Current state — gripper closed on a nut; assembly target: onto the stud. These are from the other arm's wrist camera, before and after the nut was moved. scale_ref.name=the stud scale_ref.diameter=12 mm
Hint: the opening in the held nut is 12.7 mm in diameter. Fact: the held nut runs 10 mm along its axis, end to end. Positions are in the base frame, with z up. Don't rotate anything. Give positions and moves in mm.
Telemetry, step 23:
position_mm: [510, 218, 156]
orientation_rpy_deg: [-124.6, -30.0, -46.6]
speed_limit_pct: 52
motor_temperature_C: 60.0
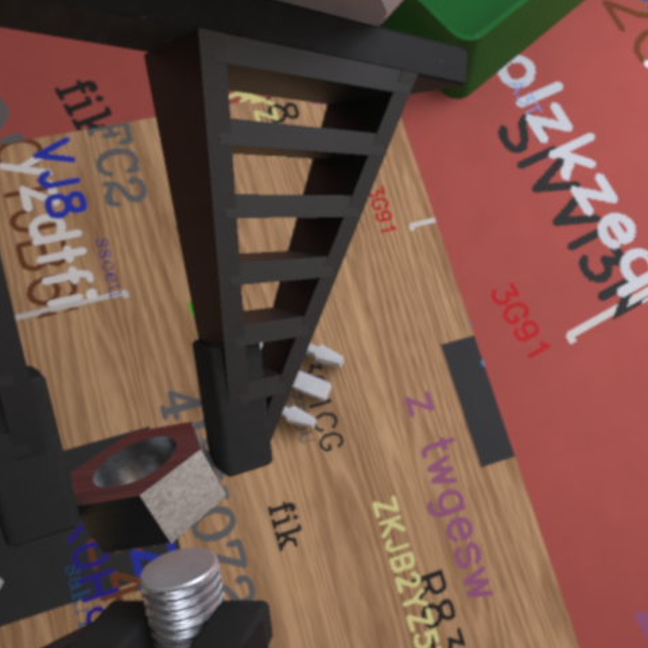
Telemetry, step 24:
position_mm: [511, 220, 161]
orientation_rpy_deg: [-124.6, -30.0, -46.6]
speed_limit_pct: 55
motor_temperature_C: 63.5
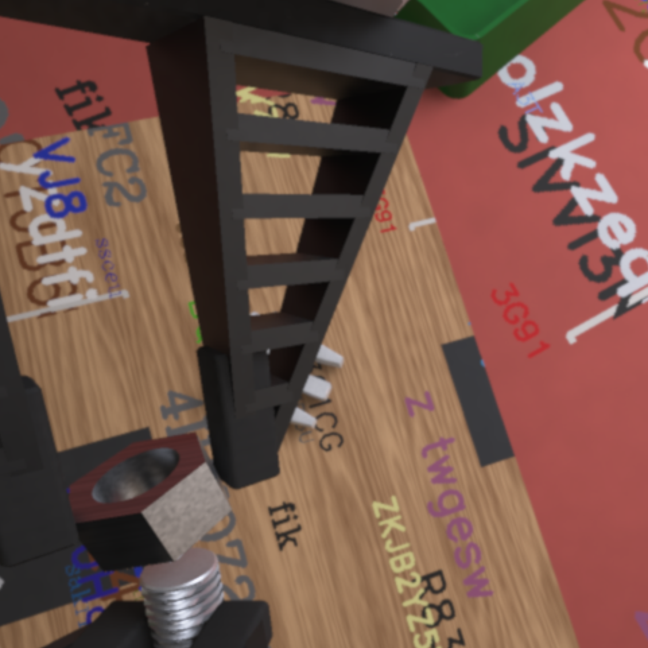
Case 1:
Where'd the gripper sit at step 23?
[510, 218, 156]

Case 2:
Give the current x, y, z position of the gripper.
[511, 220, 161]
